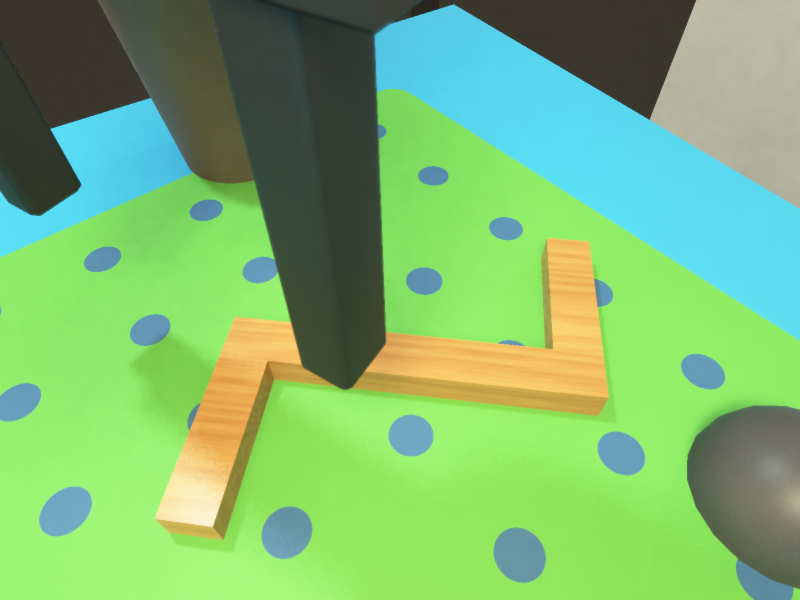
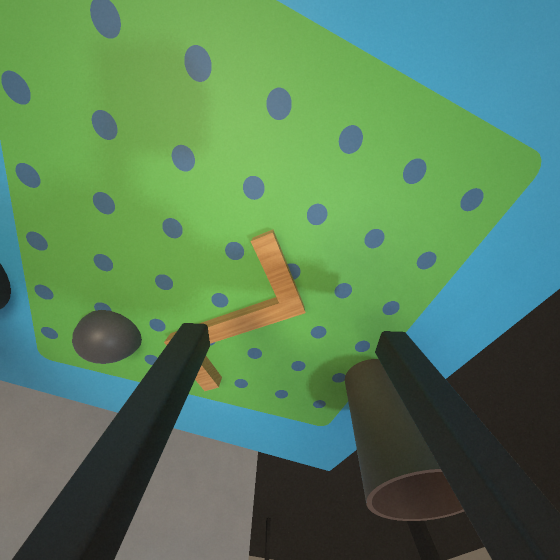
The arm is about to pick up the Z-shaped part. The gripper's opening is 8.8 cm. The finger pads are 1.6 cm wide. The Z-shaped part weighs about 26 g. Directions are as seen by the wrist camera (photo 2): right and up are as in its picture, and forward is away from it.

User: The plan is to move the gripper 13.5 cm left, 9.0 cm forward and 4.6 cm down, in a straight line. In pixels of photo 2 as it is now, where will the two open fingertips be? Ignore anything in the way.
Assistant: (104, 355) and (194, 358)

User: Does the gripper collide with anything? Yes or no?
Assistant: Yes
